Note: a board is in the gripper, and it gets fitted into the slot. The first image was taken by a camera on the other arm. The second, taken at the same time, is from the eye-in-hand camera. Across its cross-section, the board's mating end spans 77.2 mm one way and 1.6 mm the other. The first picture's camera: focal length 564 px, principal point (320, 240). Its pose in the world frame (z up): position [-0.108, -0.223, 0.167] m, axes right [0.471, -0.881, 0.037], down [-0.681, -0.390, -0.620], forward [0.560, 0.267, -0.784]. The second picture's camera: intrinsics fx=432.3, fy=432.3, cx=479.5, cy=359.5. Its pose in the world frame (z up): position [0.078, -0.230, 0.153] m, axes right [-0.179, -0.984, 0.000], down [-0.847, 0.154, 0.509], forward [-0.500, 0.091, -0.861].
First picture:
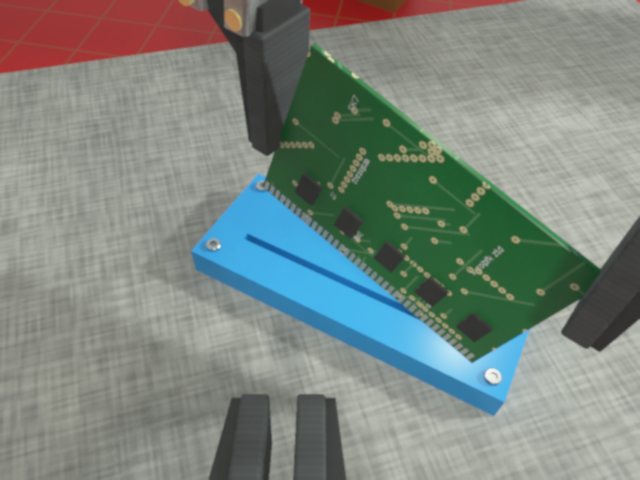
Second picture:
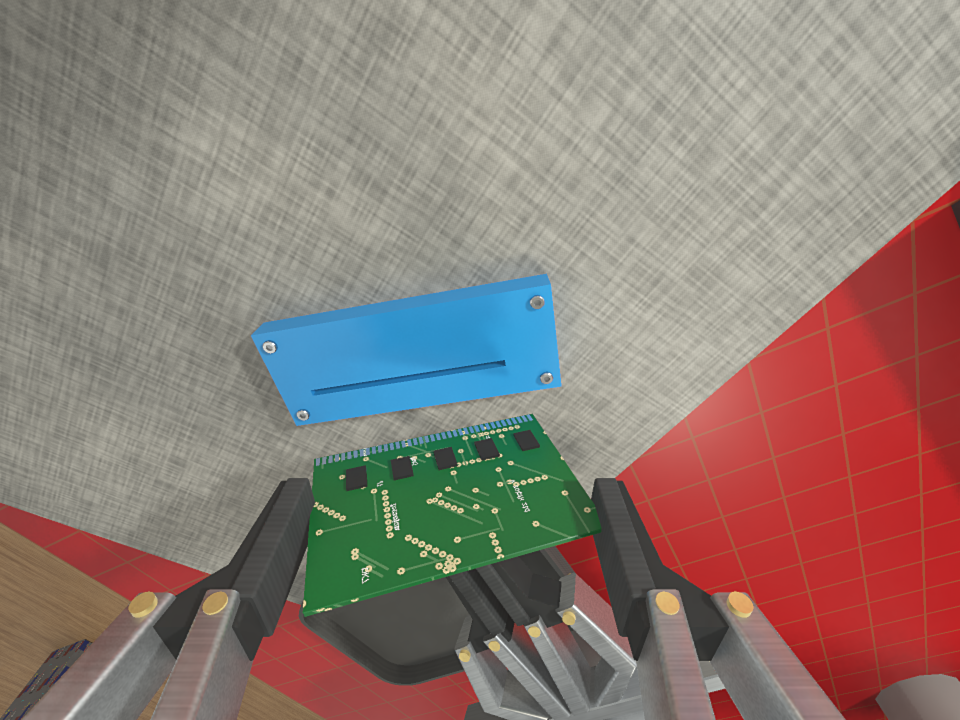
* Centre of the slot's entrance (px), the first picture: (344, 281)
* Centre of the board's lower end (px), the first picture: (365, 271)
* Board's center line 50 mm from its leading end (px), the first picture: (447, 168)
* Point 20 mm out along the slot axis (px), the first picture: (349, 244)
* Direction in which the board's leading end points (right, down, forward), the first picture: [-0.28, 0.48, 0.83]
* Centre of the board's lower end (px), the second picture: (429, 436)
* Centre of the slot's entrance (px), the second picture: (406, 378)
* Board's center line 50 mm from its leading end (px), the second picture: (464, 555)
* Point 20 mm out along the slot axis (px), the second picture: (398, 409)
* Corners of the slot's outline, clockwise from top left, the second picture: (311, 390), (503, 360), (504, 366), (314, 395)
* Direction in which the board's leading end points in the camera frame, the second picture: [-0.28, -0.45, 0.85]
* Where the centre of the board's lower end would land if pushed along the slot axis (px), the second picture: (436, 395)
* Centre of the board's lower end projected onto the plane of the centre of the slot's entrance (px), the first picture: (357, 316)
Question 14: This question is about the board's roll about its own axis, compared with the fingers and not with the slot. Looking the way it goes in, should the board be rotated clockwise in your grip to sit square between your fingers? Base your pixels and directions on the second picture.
Yes
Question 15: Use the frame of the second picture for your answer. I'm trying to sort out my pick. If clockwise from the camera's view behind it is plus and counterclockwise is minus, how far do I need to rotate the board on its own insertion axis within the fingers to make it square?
2°
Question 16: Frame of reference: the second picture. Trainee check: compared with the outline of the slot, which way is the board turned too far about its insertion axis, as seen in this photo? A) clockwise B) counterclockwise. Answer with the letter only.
A
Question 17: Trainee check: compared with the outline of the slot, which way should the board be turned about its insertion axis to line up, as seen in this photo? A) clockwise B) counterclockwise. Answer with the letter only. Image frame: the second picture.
B
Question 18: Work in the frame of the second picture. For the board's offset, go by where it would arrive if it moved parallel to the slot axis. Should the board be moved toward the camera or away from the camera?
toward the camera
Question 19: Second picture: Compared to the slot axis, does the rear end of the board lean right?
Yes
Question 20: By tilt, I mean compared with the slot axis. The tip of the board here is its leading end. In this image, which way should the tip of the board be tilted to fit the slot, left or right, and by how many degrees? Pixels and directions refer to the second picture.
Right, 15 degrees
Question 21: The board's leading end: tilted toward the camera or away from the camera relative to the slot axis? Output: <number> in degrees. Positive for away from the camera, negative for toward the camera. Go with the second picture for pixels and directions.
6
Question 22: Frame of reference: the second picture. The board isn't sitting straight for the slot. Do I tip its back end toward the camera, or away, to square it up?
Away
